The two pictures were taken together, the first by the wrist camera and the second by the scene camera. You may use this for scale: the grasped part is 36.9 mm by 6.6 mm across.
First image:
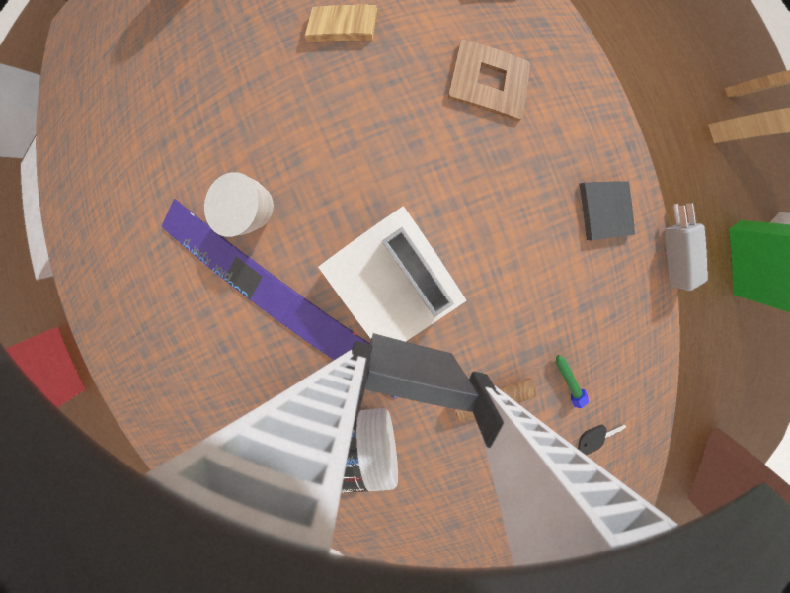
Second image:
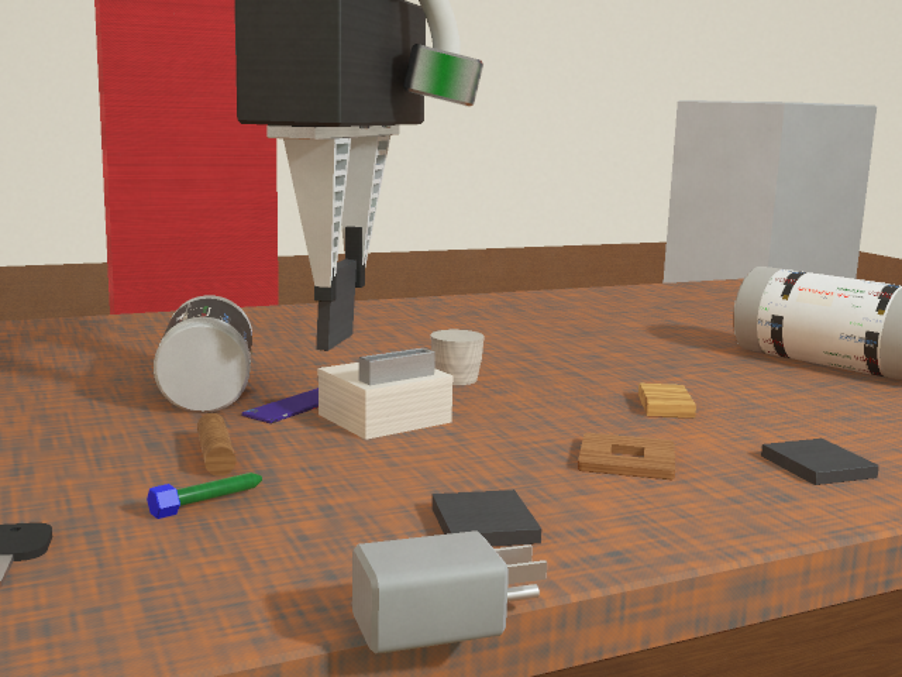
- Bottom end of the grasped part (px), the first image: (411, 350)
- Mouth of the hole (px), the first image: (419, 273)
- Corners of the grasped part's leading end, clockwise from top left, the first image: (373, 332), (451, 353), (447, 366), (369, 346)
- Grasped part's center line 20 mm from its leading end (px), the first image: (416, 367)
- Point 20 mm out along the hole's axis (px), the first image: (423, 280)
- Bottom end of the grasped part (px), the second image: (334, 342)
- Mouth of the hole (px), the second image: (397, 354)
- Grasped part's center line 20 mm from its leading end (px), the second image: (336, 305)
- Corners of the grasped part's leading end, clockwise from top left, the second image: (316, 349), (341, 333), (352, 334), (327, 351)
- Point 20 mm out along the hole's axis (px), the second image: (398, 317)
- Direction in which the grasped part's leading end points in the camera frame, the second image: [-0.08, 0.96, 0.26]
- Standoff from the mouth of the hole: 5.1 mm
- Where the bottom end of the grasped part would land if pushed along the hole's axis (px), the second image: (334, 351)
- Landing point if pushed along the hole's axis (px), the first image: (410, 346)

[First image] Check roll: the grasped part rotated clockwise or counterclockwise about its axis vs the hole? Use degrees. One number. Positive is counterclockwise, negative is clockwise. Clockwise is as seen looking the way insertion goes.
+39

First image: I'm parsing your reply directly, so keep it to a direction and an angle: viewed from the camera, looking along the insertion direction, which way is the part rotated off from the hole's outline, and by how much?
counterclockwise 39°

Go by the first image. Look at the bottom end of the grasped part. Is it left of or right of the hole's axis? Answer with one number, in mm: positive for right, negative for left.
-12.3

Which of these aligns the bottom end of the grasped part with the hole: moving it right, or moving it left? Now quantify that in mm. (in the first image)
12.3 mm right

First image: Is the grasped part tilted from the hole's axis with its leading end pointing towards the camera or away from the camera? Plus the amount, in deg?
2° away

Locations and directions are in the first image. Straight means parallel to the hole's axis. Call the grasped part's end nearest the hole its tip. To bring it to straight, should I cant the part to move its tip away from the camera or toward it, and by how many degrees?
Tip toward the camera, 2°

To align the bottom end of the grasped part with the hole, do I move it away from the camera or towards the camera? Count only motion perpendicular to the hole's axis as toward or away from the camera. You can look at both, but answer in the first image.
Towards

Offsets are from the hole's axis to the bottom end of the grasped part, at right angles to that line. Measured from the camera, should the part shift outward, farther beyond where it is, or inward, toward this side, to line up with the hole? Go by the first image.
Inward

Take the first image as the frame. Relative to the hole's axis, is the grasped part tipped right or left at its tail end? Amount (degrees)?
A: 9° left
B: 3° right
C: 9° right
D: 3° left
B
